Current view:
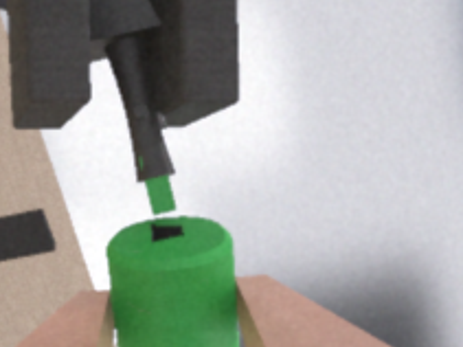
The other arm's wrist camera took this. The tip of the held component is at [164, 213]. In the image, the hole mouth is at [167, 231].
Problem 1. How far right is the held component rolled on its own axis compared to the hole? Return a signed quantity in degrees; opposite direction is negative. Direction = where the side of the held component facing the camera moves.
2

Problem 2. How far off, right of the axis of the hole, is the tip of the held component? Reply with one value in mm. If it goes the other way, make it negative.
-0.1

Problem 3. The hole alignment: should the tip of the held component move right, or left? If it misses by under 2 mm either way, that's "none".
none

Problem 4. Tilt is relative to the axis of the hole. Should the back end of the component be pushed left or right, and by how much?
Right, 8°

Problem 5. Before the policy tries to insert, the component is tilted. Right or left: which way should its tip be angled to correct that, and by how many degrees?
Left, 8 degrees

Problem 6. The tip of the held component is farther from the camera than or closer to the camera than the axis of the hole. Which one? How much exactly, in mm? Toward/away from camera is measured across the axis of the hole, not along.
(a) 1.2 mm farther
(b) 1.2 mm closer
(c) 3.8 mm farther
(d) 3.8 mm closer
c

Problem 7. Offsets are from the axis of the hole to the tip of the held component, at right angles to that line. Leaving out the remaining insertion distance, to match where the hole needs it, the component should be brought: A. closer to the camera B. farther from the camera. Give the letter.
A

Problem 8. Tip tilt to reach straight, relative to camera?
19° away from the camera.

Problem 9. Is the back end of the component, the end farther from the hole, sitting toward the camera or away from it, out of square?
Away from it

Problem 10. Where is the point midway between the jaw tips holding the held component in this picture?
[117, 117]

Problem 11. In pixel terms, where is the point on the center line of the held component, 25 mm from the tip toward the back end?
[119, 26]

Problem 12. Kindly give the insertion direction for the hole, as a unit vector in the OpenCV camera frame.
[0.09, 0.92, 0.38]

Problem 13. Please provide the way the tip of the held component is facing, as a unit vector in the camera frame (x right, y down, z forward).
[0.24, 0.97, 0.06]

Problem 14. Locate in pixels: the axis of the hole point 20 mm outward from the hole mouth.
[152, 73]
